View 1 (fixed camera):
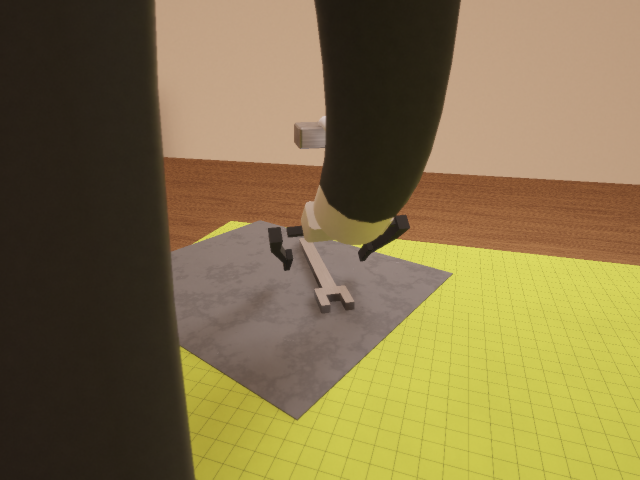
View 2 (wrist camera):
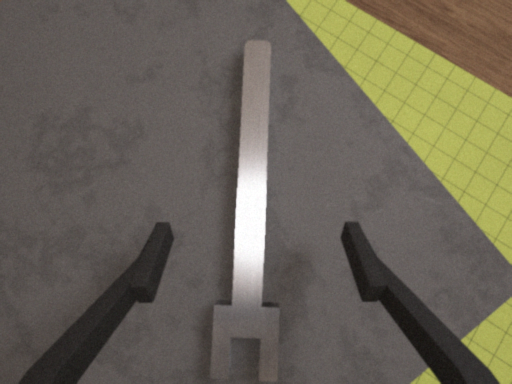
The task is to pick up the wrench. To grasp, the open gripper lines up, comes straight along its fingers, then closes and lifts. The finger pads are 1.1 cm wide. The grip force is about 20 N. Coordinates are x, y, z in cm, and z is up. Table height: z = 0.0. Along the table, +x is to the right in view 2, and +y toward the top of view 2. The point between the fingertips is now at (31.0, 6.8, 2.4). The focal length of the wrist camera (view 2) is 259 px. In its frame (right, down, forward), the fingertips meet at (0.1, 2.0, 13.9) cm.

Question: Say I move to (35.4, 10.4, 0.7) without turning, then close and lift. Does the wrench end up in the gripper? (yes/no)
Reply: no
